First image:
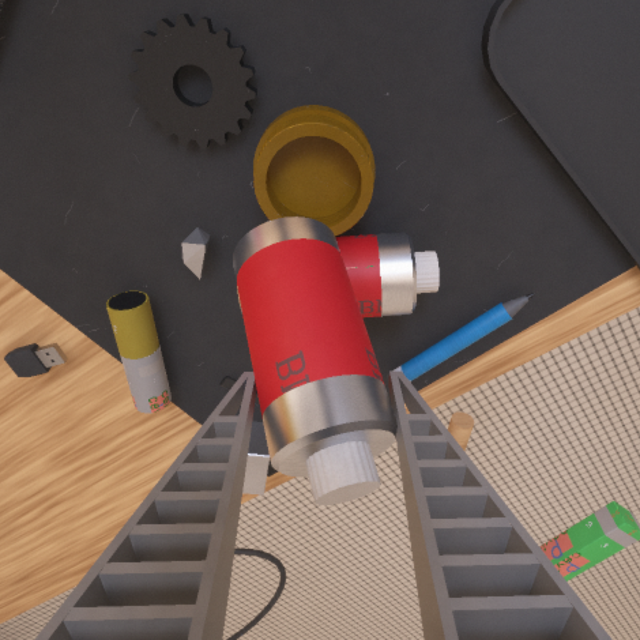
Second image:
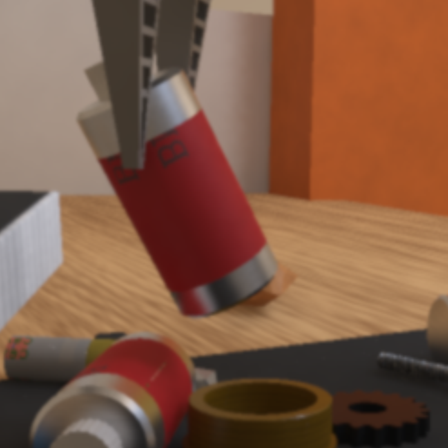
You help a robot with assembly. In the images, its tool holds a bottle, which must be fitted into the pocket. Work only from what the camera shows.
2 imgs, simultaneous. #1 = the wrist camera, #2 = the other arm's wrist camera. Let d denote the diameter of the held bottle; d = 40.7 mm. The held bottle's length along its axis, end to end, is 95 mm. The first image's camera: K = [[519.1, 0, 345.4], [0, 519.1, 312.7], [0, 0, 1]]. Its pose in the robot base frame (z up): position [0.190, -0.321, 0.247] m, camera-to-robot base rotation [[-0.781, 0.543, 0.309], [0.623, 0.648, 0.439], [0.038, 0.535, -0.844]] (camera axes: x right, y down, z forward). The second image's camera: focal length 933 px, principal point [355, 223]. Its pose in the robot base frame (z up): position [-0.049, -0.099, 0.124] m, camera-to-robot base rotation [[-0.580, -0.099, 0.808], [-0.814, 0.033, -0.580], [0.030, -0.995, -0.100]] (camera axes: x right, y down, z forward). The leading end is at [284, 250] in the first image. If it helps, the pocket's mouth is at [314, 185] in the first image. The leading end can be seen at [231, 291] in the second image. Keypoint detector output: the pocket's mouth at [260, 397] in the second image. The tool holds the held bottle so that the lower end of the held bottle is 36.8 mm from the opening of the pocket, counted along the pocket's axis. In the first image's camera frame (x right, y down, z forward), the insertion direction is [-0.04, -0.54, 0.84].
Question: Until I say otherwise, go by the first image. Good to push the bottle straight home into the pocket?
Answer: No. Tilt the bottle's tail end 16 degrees to the left and 23 degrees nearer to the camera, pivoting on its leading end. Move the bottle 9.3 mm to the right and 15.0 mm nearer to the camera. Then push it straight in.

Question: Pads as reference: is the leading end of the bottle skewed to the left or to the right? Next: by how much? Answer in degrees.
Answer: 13 degrees left
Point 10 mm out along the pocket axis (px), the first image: [313, 192]
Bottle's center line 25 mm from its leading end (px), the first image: [298, 302]
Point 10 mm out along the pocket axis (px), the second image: [261, 370]
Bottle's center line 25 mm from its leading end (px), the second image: [201, 233]
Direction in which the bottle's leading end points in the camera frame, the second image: [0.40, 0.87, 0.29]
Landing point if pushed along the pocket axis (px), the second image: [229, 387]
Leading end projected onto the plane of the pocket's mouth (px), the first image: [289, 215]
